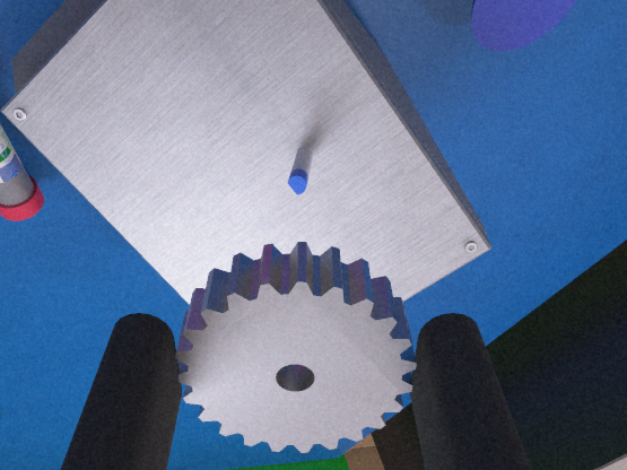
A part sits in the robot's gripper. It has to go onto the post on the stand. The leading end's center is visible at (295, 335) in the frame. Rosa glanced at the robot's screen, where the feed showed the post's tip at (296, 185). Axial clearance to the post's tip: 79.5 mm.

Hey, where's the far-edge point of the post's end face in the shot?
(294, 194)
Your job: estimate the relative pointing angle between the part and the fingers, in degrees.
3°
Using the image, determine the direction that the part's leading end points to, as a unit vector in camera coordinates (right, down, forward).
[0.01, -0.65, 0.76]
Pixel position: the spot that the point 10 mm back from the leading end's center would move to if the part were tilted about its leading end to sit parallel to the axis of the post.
(290, 367)
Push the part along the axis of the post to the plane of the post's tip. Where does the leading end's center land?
(320, 189)
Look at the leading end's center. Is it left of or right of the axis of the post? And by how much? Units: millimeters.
Right, 7.0 mm
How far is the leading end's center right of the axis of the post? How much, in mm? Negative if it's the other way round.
+7.0
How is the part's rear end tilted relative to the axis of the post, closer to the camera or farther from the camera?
Farther
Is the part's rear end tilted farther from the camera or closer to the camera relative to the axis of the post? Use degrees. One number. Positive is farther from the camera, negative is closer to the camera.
+8
